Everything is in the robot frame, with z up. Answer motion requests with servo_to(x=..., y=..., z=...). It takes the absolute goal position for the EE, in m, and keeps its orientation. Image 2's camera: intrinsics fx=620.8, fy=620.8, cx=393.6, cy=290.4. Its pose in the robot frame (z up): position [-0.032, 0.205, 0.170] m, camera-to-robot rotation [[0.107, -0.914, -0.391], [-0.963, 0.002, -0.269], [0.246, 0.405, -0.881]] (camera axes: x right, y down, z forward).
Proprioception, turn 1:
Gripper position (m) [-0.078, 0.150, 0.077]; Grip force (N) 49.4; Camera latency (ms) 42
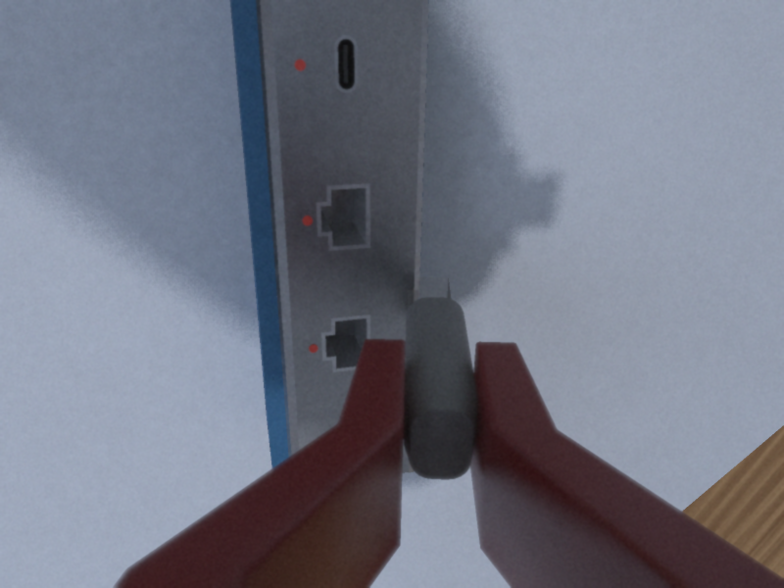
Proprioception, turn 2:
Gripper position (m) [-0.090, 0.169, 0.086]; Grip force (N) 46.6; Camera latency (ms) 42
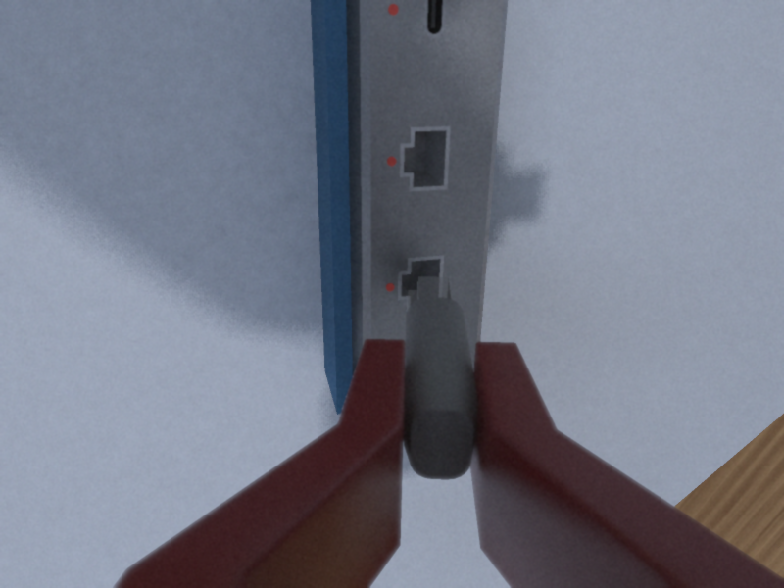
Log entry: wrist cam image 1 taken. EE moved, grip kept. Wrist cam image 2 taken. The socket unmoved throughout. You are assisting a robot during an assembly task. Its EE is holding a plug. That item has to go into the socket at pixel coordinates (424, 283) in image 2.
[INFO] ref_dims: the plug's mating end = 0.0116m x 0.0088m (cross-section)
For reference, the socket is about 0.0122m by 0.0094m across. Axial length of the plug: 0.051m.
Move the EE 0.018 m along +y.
servo_to(x=-0.090, y=0.187, z=0.086)

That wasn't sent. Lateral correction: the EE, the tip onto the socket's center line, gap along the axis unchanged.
servo_to(x=-0.090, y=0.168, z=0.086)

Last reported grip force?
46.6 N
